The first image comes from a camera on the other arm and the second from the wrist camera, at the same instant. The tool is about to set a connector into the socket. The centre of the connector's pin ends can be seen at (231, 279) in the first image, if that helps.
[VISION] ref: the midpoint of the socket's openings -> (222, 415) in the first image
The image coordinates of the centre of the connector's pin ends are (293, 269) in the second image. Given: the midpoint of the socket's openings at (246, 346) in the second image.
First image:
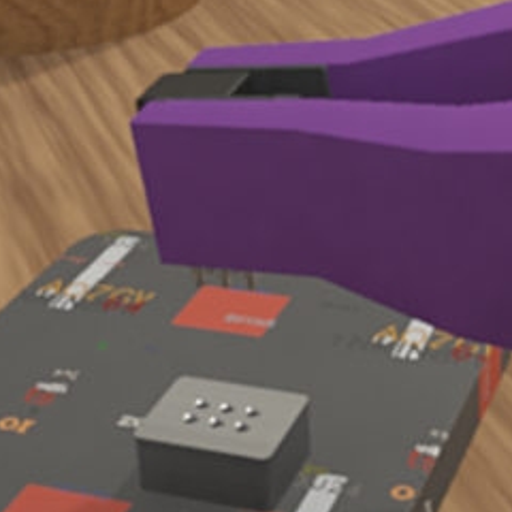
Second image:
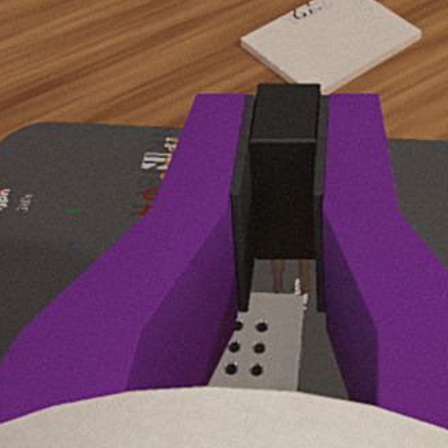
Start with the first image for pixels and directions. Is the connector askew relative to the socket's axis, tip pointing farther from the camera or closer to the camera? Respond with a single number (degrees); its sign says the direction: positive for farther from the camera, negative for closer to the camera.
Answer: 0
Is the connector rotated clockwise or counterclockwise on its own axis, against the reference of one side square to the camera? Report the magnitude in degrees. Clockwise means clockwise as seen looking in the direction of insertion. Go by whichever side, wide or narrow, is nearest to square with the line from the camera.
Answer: clockwise, 27 degrees
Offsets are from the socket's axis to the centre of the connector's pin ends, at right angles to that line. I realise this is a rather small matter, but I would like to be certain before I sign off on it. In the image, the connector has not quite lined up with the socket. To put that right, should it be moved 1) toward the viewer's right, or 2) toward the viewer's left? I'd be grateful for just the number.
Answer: 2
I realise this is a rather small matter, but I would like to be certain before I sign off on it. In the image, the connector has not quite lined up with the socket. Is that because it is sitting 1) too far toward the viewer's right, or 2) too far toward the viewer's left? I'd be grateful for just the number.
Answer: 1
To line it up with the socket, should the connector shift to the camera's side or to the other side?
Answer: the camera's side
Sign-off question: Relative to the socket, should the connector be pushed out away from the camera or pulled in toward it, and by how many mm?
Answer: In toward the camera, 5.7 mm
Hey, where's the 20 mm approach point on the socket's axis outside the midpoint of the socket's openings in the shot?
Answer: (210, 276)
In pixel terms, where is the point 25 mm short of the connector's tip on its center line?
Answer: (194, 93)
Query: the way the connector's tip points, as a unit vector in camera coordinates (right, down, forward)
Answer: [0.15, 0.86, 0.48]
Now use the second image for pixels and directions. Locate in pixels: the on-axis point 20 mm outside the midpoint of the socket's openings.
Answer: (245, 250)
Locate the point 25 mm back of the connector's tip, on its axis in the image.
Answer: (286, 117)
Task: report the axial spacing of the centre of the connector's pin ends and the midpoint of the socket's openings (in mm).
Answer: 16.4 mm
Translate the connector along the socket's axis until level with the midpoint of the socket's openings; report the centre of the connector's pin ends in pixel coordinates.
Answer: (291, 348)
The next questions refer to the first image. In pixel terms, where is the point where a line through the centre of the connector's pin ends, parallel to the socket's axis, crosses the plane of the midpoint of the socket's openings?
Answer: (240, 390)
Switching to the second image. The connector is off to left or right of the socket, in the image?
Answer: Right
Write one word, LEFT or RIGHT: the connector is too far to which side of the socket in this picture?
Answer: RIGHT
